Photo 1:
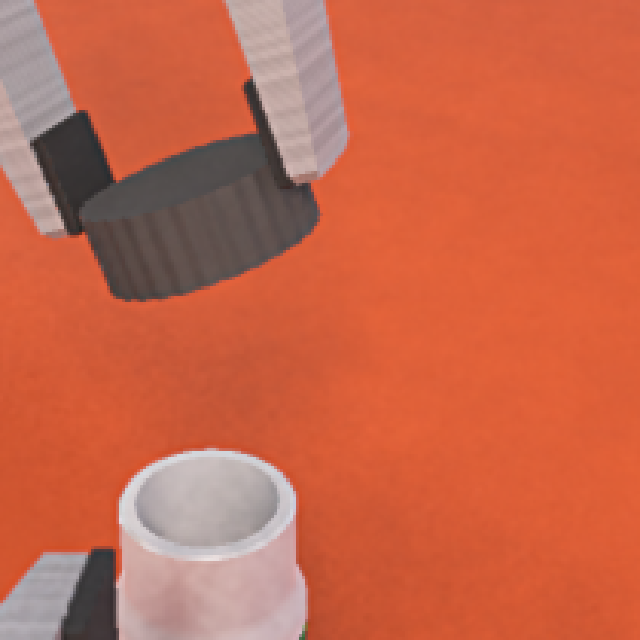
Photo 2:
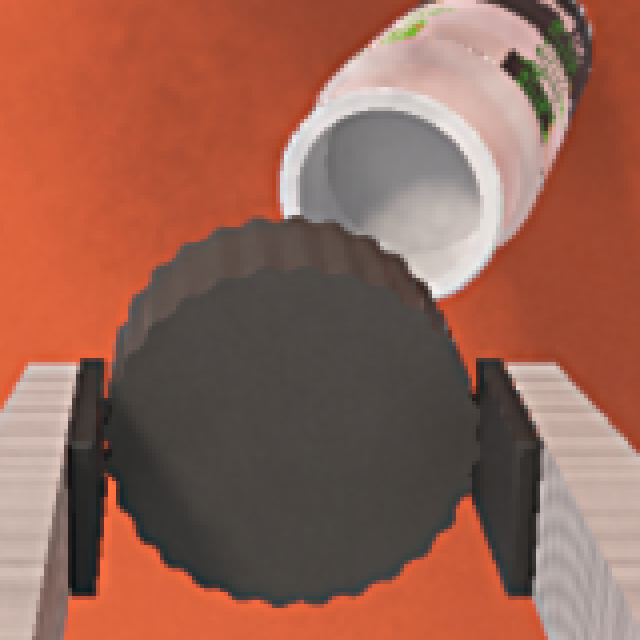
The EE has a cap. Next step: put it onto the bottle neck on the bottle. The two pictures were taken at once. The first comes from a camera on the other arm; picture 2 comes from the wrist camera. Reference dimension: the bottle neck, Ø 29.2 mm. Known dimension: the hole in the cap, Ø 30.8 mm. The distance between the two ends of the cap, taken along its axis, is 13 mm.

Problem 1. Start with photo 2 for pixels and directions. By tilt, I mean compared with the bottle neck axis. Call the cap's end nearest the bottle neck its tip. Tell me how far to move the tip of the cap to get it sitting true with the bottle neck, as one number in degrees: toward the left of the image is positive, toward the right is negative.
-21°

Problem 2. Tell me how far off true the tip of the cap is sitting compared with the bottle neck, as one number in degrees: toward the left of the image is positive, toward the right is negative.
21°

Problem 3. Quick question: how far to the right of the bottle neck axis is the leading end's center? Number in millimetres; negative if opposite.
0

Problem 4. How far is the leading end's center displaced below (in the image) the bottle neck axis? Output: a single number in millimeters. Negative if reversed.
5

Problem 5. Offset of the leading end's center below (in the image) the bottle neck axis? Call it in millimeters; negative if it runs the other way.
5
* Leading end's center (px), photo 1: x=215, y=250
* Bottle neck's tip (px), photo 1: x=207, y=499
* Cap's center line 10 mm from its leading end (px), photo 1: x=192, y=190
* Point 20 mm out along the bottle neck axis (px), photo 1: x=204, y=397
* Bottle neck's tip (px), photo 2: x=387, y=199
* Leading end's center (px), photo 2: x=282, y=376
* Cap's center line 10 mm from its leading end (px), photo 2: x=290, y=426
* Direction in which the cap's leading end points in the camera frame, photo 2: [0.00, -0.22, 0.98]
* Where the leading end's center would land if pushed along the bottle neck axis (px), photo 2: x=383, y=235
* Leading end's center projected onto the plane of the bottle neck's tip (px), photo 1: x=220, y=483

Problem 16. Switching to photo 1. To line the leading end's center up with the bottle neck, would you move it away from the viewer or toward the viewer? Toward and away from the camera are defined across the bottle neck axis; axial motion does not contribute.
Toward

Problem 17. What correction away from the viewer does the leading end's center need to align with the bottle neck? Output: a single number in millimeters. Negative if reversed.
-4
